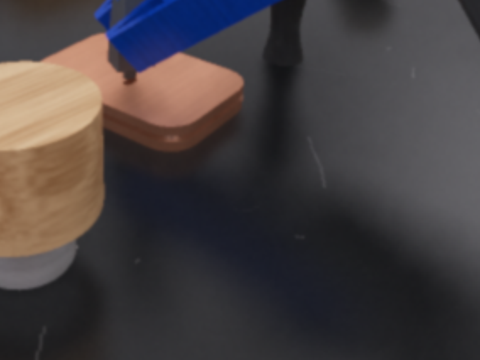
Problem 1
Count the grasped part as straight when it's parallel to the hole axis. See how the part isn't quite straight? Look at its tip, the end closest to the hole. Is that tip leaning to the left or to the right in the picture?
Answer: Left
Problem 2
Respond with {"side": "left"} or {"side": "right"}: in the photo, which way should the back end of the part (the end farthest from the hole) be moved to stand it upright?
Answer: {"side": "left"}
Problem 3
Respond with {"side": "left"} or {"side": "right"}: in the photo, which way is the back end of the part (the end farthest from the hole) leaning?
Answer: {"side": "right"}
